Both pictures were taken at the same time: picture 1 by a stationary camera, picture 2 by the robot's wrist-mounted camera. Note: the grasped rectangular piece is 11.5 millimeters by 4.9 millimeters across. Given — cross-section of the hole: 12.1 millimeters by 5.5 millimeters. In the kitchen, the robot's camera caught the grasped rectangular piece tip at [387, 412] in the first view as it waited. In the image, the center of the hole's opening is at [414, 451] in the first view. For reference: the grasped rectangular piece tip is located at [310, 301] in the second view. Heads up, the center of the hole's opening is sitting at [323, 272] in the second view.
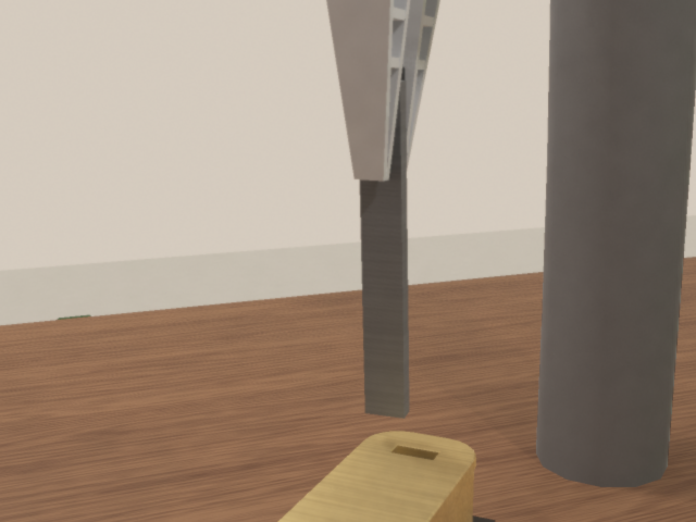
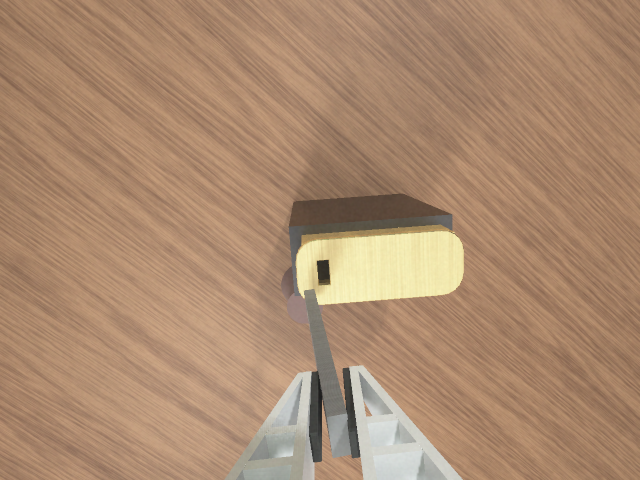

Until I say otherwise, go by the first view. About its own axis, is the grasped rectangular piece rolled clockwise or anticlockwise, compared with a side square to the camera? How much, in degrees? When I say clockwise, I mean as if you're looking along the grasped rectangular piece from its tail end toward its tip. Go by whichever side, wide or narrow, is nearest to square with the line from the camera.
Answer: 19 degrees clockwise
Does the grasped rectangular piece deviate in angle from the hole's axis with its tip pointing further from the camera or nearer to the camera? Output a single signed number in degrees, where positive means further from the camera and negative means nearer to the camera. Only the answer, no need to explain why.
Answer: +3
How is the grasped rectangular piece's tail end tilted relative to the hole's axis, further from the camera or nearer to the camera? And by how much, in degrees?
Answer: 3 degrees nearer
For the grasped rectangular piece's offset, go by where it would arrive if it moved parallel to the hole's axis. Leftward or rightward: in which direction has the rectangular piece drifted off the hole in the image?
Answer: Leftward
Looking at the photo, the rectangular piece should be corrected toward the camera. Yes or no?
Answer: Yes
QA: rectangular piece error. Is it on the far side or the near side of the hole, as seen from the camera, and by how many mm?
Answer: Far side, 10.5 mm
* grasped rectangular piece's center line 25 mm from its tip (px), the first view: [385, 328]
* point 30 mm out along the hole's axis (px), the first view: [416, 346]
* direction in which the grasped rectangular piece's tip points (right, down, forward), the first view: [0.03, 0.96, 0.27]
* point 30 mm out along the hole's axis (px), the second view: [327, 294]
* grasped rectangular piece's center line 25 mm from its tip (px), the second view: [315, 323]
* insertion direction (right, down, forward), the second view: [-0.04, -0.21, 0.98]
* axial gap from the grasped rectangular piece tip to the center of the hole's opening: 7.0 mm
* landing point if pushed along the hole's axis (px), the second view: [310, 296]
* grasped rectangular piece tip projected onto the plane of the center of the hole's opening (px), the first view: [387, 435]
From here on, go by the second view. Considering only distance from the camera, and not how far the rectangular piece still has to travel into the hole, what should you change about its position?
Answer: Move it closer to the camera
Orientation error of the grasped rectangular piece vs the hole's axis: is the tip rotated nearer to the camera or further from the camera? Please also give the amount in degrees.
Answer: 0 degrees
